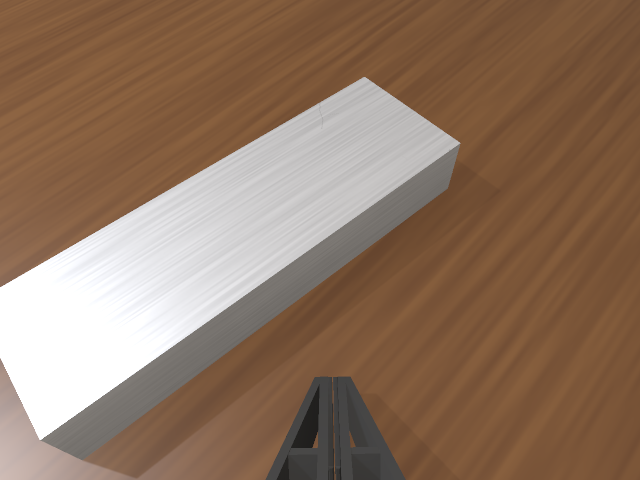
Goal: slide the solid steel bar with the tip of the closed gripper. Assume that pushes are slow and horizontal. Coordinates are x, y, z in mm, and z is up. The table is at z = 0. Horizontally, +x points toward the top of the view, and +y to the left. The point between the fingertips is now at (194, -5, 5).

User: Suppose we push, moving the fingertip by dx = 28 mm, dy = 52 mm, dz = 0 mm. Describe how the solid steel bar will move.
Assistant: It slides, and turns clockwise by about 25° (seen from above).
